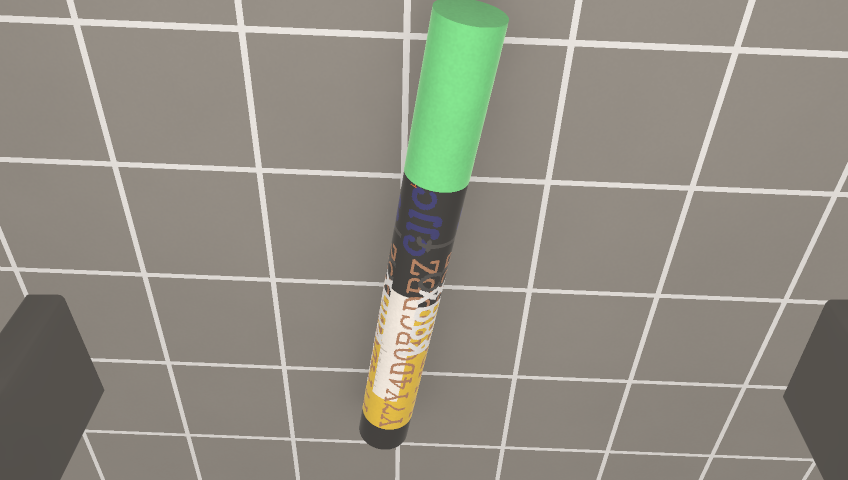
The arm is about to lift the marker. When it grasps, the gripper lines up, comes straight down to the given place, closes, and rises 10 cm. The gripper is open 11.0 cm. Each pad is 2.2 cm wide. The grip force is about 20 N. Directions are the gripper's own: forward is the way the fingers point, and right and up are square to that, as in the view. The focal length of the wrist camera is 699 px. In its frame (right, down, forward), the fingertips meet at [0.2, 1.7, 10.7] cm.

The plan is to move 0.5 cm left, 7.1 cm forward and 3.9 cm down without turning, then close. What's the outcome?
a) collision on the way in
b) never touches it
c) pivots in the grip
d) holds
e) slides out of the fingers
d
